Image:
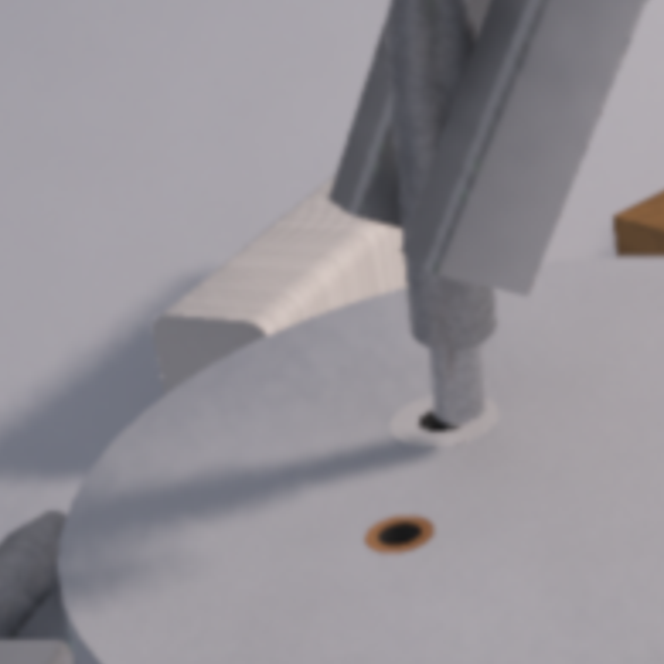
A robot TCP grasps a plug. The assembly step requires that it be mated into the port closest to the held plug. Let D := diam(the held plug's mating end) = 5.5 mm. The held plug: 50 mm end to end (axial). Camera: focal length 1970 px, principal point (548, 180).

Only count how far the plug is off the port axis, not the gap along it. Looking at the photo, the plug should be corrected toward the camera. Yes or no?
No

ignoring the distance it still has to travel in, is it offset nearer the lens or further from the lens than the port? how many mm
nearer the lens, 4.8 mm

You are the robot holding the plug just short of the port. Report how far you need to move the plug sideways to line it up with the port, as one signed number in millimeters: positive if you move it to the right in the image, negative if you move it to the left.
-1.7 mm

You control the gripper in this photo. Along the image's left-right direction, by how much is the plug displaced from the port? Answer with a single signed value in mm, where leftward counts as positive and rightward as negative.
-1.7 mm

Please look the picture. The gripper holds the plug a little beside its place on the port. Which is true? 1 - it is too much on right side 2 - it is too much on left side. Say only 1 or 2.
1

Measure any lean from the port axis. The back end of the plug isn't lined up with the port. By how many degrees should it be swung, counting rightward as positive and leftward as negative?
-3°

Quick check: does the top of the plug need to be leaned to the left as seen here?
Yes.

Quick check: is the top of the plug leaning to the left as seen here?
No.

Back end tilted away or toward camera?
toward

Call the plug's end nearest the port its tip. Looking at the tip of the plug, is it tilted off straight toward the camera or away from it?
Away
